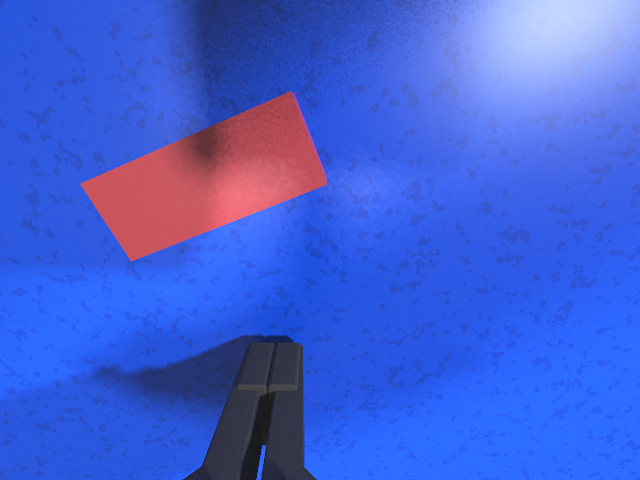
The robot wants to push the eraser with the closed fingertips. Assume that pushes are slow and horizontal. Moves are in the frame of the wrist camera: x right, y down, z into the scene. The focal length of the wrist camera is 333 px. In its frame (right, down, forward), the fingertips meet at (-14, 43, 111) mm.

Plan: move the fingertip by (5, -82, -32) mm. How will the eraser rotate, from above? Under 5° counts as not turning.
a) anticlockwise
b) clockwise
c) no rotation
a

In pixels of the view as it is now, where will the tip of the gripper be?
(279, 80)

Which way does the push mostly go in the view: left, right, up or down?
up

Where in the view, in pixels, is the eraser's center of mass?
(211, 179)

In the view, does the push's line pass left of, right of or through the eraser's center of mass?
Right of it

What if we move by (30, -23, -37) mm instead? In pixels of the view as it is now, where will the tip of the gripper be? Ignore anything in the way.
(387, 333)

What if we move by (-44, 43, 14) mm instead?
(162, 471)
